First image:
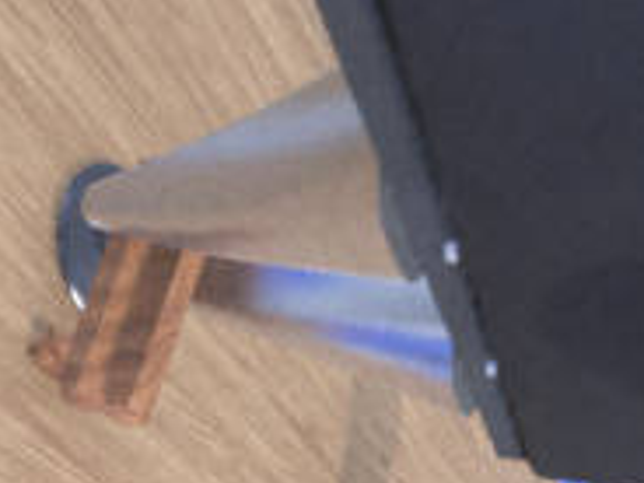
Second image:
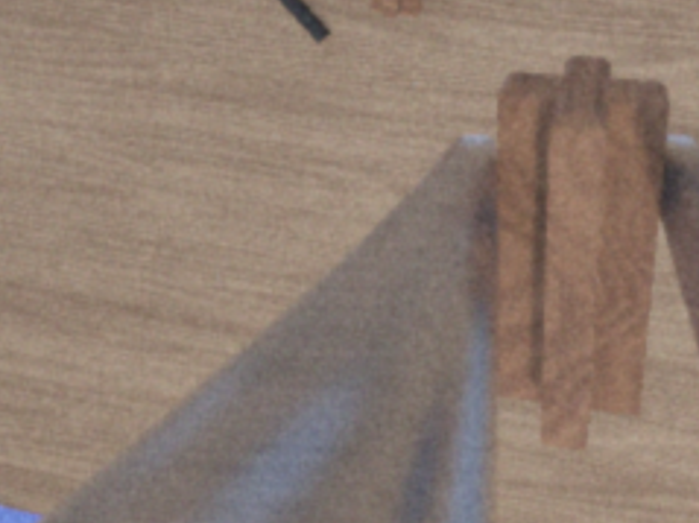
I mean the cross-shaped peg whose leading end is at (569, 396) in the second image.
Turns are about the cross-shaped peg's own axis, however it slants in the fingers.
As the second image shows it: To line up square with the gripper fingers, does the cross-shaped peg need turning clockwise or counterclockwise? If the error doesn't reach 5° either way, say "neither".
counterclockwise

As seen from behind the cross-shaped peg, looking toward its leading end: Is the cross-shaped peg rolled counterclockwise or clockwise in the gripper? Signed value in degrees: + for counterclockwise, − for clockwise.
-10

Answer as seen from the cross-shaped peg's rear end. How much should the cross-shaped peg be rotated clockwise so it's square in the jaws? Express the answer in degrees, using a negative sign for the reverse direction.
-10
